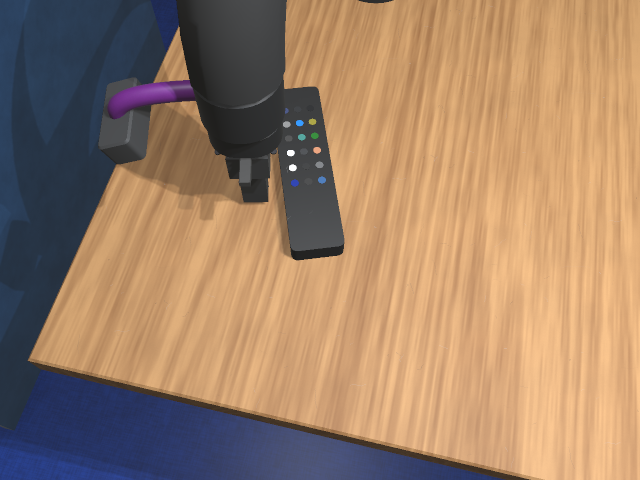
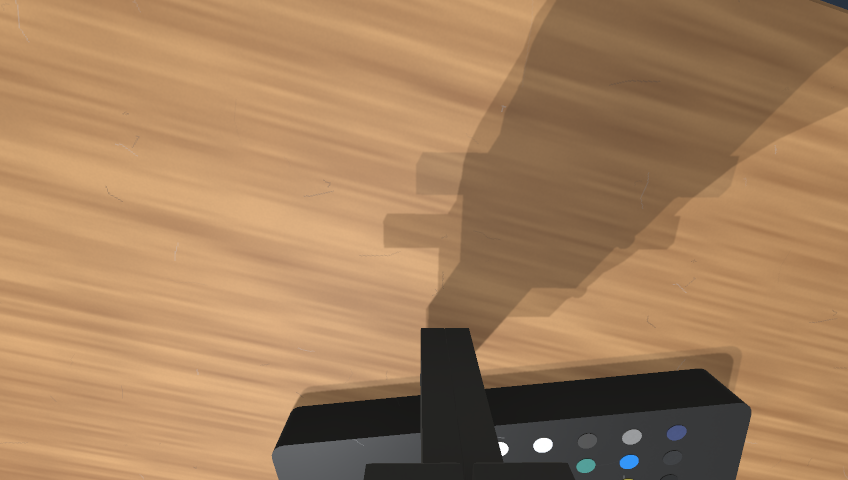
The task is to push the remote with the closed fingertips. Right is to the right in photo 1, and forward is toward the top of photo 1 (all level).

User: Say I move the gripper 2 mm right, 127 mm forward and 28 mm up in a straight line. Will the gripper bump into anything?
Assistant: No
